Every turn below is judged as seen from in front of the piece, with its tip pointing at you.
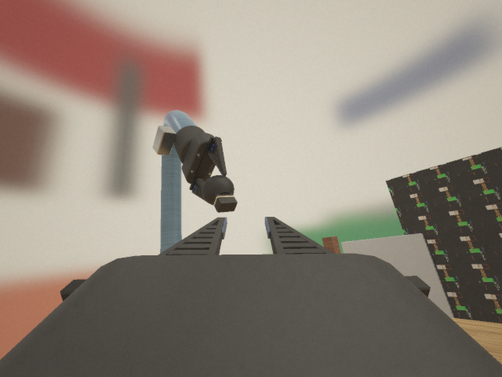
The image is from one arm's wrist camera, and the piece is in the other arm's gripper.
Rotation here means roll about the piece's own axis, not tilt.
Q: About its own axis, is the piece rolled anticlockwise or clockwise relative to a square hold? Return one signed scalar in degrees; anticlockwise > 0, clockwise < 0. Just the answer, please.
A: 8.4
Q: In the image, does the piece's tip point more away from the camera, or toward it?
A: toward
